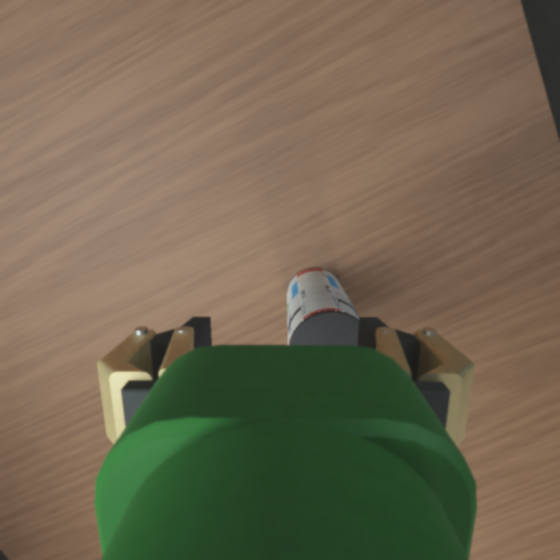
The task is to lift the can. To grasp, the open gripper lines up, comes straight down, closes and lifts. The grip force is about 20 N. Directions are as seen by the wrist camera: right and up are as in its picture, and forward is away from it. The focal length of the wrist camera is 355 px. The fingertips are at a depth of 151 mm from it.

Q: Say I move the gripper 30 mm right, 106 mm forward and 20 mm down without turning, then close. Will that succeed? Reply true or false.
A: true

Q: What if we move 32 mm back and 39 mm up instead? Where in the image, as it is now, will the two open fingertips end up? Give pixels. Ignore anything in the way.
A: (193, 244) and (378, 244)

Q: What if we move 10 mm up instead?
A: (212, 319) and (357, 319)

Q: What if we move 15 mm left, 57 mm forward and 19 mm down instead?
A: (205, 358) and (311, 359)

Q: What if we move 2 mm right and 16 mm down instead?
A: (215, 380) and (361, 381)

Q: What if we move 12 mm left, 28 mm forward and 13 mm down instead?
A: (198, 359) and (321, 359)

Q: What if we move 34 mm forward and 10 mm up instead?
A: (224, 311) and (343, 311)

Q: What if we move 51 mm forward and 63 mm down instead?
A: (229, 437) and (338, 438)
